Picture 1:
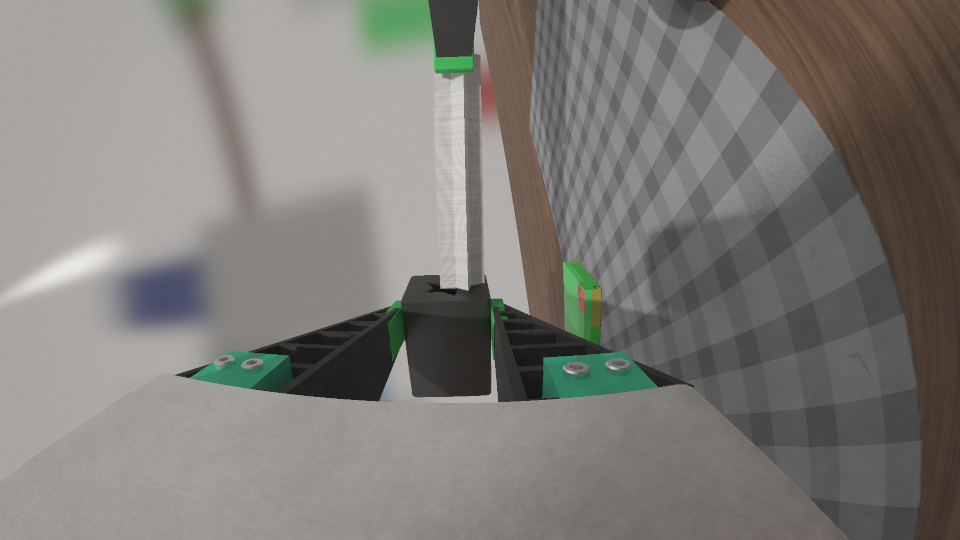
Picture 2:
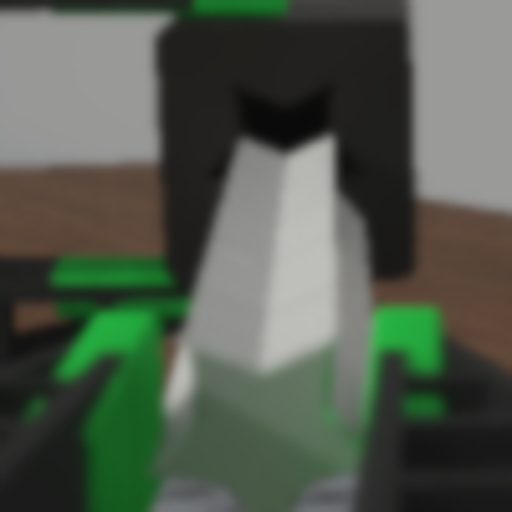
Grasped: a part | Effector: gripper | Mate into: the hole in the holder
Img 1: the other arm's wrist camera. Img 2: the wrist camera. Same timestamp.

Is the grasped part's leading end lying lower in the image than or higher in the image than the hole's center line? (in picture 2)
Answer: lower
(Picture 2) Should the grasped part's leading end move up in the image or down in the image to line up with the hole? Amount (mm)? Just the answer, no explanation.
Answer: up, 6.2 mm
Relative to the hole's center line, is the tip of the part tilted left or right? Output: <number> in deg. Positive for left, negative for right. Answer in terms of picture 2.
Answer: 2
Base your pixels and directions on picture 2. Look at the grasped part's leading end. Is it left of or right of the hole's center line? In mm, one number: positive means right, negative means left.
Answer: 0.3
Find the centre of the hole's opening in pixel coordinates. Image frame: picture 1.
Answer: (446, 286)
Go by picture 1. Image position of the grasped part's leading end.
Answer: (460, 284)
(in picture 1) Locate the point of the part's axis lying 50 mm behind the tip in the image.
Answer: (457, 170)
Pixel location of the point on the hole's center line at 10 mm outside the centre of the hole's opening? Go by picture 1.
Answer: (445, 264)
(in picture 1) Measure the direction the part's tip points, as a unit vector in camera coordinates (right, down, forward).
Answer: [0.02, 0.97, 0.25]
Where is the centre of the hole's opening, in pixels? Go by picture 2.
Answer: (286, 153)
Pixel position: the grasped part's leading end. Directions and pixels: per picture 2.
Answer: (289, 198)
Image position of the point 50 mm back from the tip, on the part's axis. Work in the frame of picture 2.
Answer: (279, 285)
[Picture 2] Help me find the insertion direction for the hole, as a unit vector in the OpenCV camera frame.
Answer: [-0.03, -0.17, 0.99]
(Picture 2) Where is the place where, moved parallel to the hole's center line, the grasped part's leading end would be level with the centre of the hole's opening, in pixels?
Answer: (289, 197)
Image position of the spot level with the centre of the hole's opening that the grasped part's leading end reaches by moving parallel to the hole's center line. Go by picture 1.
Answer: (460, 285)
